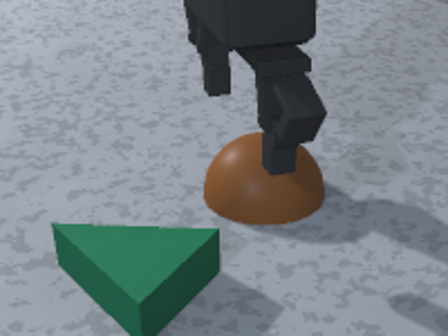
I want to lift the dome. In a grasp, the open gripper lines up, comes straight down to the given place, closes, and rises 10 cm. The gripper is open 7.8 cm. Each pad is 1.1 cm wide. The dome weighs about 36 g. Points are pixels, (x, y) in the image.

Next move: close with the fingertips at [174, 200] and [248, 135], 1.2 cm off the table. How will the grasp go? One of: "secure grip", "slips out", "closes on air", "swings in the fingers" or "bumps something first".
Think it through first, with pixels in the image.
Way in: clear.
The fingers overlap it by 1.1 cm from their tips.
They meet a corner or a slope.
That's too steep for friction to hold.
Answer: slips out
